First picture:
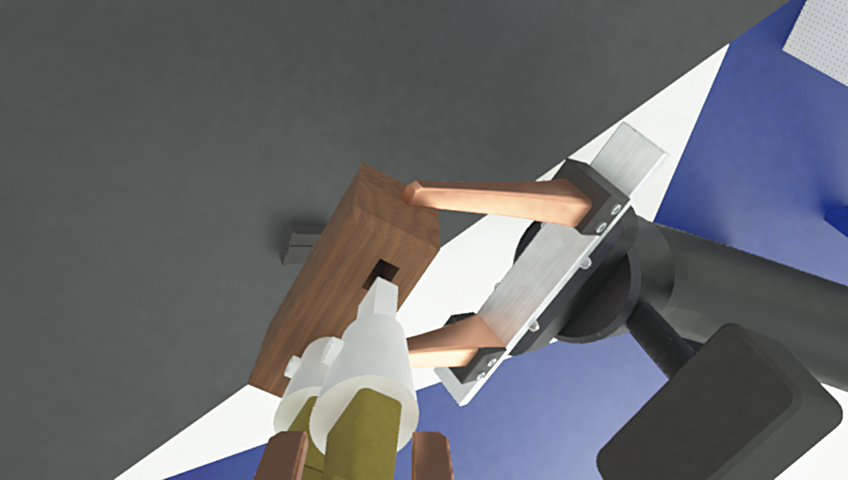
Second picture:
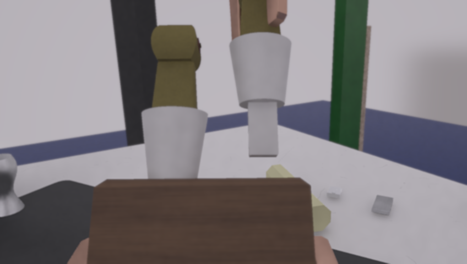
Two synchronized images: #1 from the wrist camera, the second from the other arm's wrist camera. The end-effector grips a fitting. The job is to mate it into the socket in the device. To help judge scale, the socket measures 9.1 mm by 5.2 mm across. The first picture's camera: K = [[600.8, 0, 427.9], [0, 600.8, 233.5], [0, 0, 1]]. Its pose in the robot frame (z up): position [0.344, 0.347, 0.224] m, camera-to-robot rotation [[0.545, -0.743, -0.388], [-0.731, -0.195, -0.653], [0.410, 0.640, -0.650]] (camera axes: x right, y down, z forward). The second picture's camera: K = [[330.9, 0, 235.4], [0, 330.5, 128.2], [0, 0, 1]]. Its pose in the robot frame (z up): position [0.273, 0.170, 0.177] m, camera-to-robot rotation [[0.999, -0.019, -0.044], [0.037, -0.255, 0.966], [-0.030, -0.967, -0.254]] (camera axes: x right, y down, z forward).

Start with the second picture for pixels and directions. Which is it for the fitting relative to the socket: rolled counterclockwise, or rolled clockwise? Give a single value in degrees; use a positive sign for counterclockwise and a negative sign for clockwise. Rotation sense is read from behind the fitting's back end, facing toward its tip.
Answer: 0
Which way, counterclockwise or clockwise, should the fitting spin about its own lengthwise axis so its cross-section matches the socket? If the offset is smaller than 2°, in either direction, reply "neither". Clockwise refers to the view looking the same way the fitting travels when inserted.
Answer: neither
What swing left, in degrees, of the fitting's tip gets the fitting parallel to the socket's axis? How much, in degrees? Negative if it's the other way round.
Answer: 0
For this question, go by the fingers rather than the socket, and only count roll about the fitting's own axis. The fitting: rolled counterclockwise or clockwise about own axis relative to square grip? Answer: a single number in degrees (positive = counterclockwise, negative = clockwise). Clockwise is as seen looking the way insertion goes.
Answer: -30
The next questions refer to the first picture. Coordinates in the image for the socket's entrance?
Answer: (380, 277)
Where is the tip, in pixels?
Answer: (378, 295)
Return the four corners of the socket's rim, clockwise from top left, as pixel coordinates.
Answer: (379, 258), (400, 268), (380, 296), (361, 287)
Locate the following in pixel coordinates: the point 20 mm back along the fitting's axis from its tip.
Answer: (371, 354)
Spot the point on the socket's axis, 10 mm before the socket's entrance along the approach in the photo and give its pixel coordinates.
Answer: (377, 302)
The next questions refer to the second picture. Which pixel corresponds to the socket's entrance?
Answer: (263, 179)
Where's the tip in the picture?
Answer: (263, 156)
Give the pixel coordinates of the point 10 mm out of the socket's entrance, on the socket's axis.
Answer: (263, 147)
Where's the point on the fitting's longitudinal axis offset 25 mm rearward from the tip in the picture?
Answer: (261, 79)
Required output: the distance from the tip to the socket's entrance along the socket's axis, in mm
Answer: 7.2
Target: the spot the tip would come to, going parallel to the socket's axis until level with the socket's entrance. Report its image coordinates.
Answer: (264, 179)
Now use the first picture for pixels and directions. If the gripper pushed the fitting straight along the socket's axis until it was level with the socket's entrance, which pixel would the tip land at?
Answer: (380, 277)
